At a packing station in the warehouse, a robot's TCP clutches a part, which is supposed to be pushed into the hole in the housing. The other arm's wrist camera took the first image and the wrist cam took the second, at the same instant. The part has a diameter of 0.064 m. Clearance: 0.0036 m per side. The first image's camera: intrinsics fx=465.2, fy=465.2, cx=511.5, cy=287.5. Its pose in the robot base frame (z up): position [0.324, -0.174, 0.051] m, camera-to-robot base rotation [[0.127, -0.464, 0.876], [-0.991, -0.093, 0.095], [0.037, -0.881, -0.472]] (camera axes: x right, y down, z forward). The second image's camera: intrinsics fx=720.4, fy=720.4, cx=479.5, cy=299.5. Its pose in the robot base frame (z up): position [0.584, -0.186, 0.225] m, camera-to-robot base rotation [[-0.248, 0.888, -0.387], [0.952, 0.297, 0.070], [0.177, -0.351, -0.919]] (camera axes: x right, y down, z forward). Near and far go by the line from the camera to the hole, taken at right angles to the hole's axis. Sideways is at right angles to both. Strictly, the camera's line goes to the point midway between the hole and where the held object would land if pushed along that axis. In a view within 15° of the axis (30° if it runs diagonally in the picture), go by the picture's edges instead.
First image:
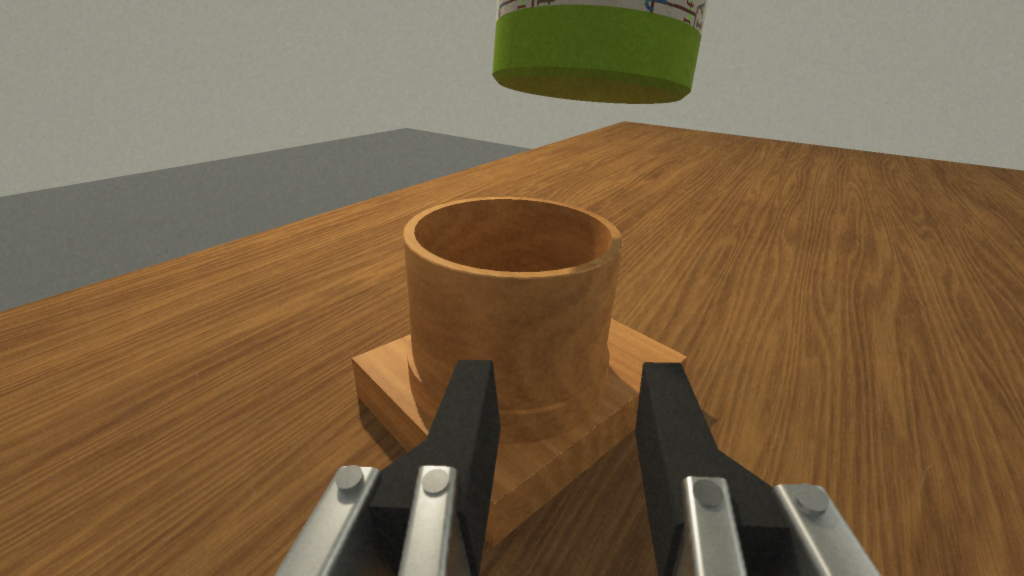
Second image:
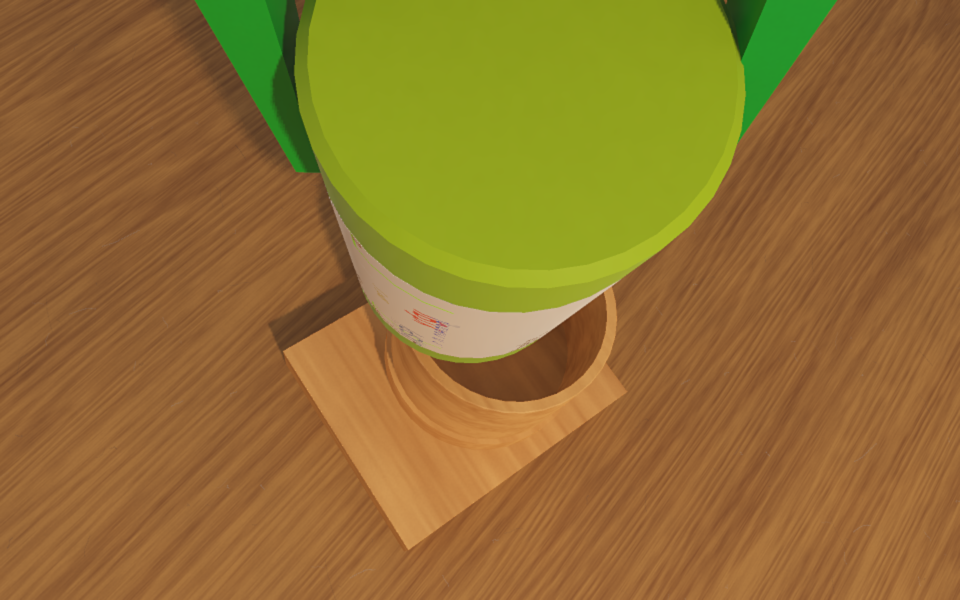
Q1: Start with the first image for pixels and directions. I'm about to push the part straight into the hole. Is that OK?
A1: Not yet. Swing the part's top 2 deg left and 11 deg toward the camera, pivoting on its leading end. Shift the part 22.2 mm left and 8.3 mm toward the camera. Then guide it straight in.
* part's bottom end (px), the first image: (588, 91)
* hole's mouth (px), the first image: (513, 228)
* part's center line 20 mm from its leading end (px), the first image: (597, 24)
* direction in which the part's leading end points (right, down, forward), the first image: [-0.10, 0.95, 0.29]
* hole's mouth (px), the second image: (511, 303)
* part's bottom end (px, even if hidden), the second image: (467, 253)
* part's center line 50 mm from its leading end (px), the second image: (484, 199)
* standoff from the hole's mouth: 46.6 mm
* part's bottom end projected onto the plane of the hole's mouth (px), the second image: (446, 308)
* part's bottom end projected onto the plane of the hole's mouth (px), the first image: (574, 225)
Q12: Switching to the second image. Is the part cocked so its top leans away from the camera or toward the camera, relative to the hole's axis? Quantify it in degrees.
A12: toward, 12 deg
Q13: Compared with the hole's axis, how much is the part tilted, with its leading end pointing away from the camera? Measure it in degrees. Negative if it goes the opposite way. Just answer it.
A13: +12
